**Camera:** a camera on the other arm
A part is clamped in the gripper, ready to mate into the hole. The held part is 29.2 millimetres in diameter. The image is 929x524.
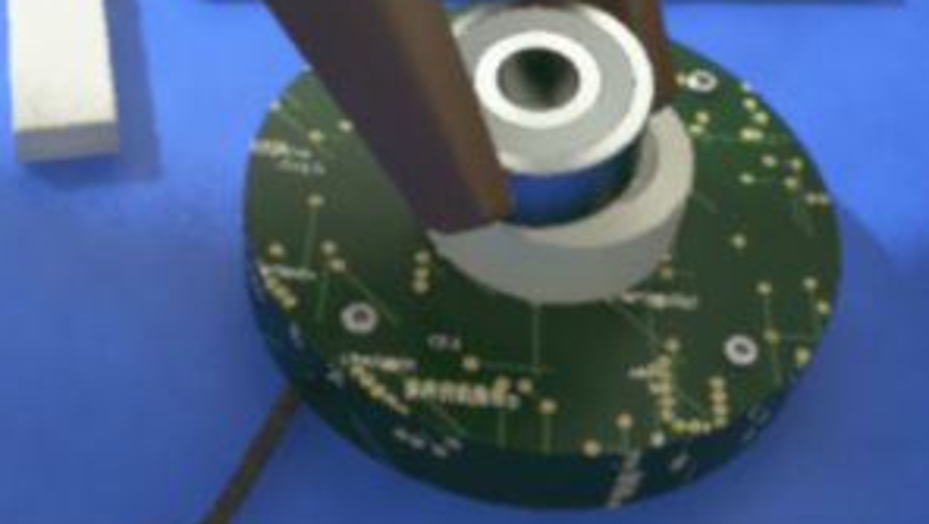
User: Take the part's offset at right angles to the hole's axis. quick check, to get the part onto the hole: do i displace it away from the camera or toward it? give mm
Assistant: away from the camera, 15.9 mm

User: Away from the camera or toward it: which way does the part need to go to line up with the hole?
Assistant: away

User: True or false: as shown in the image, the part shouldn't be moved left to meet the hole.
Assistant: True

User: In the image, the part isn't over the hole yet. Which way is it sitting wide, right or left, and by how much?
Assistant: Left, 3.7 mm

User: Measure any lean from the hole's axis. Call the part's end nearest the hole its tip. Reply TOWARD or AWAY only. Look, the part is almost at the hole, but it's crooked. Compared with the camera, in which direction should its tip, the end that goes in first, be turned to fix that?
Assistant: TOWARD

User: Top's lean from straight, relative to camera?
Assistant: 9° toward the camera.

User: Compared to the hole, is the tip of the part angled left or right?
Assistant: Right.

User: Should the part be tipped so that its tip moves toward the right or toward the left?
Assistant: Its tip should move toward the left.

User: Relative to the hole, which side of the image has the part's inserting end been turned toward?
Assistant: Right
